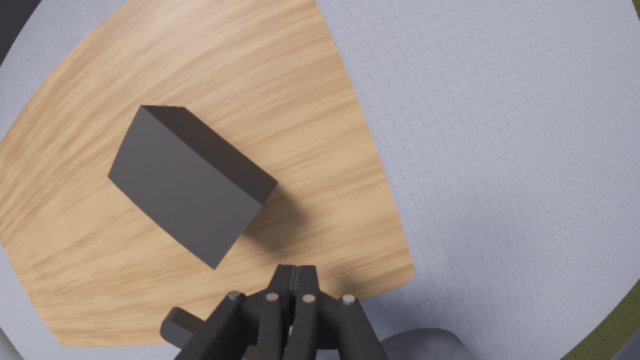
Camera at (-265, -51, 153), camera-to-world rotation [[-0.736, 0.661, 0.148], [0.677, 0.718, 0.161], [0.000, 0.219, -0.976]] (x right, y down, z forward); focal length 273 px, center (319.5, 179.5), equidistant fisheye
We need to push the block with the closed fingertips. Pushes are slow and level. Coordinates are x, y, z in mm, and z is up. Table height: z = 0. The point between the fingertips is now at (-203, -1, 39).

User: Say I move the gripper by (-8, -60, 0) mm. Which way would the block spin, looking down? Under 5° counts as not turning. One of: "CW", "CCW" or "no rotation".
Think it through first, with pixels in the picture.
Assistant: The push goes from (297, 283) to (218, 186).
In the picture, it goes mostly up.
The center of mass is at (194, 179). Projected to the push's height, it's at (180, 186).
The push's line passes right of the center of mass.
Pushing up, right of the center of mass, turns it counterclockwise.
Answer: CCW

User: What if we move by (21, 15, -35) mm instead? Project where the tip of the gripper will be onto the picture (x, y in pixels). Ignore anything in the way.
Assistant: (294, 284)

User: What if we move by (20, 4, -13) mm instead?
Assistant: (279, 294)

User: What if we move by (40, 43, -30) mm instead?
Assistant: (303, 327)

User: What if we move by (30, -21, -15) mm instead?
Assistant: (236, 273)
